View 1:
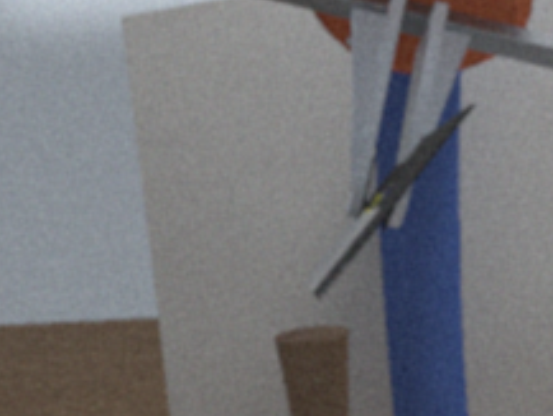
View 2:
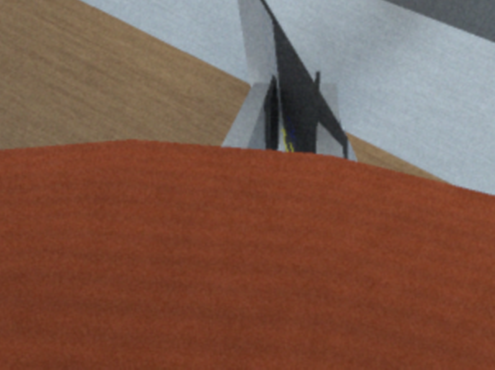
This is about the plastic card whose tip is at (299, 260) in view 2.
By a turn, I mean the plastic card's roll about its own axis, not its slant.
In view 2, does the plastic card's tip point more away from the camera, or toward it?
away

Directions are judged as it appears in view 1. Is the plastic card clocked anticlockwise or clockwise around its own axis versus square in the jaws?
clockwise
